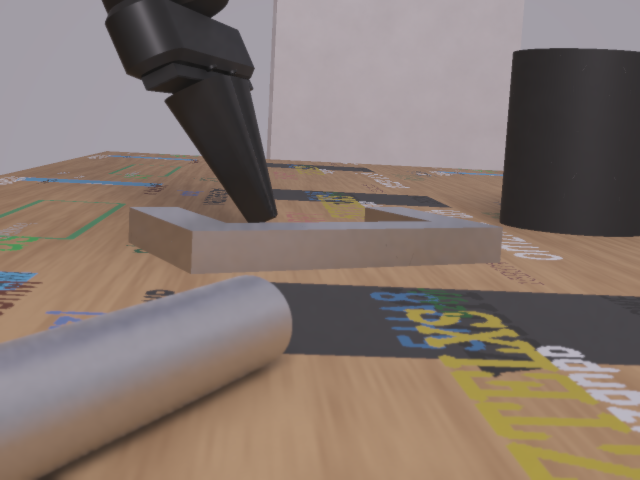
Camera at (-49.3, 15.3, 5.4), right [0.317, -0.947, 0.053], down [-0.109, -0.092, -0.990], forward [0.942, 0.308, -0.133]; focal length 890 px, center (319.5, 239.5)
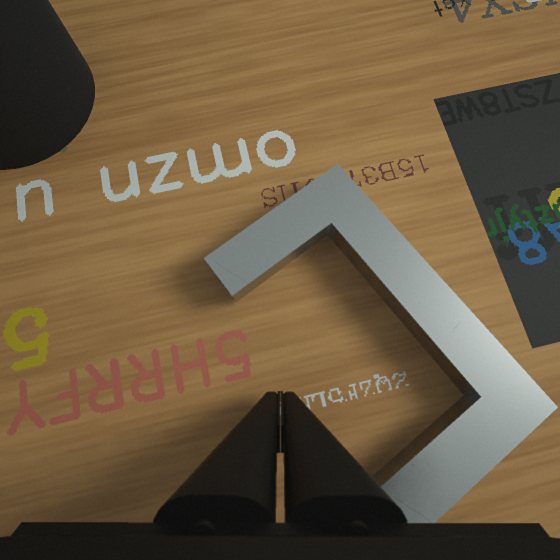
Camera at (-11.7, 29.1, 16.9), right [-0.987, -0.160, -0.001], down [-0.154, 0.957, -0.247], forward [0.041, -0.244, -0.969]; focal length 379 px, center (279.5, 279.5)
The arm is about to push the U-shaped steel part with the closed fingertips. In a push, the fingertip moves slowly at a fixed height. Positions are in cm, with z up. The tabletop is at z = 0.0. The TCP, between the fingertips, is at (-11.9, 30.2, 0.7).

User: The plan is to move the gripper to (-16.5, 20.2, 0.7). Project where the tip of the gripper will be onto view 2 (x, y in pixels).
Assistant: (411, 198)

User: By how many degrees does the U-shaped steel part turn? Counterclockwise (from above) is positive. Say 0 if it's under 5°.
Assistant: -23
